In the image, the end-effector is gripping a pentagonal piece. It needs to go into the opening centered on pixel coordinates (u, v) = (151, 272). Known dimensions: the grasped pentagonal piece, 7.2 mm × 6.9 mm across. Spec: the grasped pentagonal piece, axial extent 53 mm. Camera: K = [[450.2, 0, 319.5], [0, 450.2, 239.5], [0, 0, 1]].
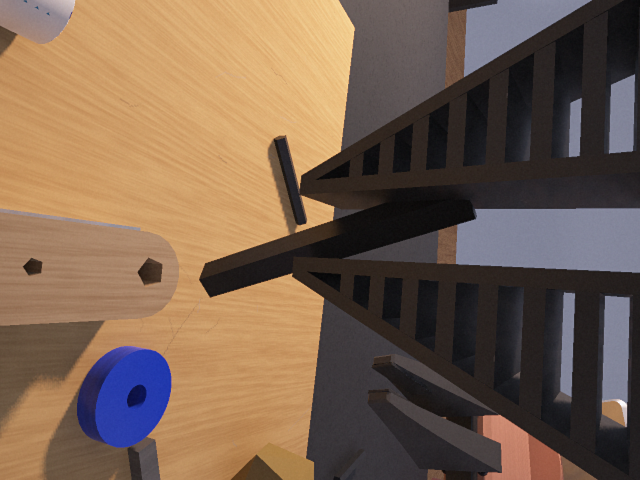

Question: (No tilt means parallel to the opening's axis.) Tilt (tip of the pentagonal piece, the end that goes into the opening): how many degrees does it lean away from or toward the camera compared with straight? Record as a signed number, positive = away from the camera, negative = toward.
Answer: -7°

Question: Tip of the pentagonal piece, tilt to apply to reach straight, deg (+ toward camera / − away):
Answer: -7°

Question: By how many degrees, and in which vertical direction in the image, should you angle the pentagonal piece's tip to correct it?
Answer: 19° up

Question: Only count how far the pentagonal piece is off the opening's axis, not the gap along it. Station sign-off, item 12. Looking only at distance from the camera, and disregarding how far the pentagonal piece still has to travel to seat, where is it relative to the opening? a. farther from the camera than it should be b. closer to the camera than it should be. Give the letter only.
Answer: b

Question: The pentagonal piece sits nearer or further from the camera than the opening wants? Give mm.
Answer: Nearer, 12.7 mm.

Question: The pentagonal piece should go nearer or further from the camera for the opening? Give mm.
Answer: Further, 12.7 mm.
